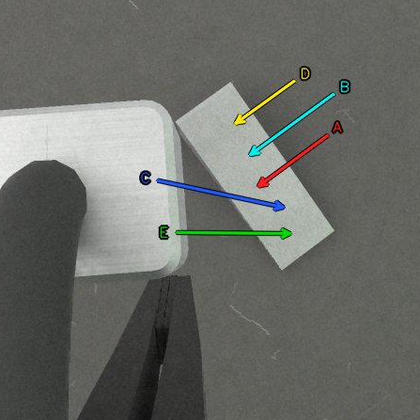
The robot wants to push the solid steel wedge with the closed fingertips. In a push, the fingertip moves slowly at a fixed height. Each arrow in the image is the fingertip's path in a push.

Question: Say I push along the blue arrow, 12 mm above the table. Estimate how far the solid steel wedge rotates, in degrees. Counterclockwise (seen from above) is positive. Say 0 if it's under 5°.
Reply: 19
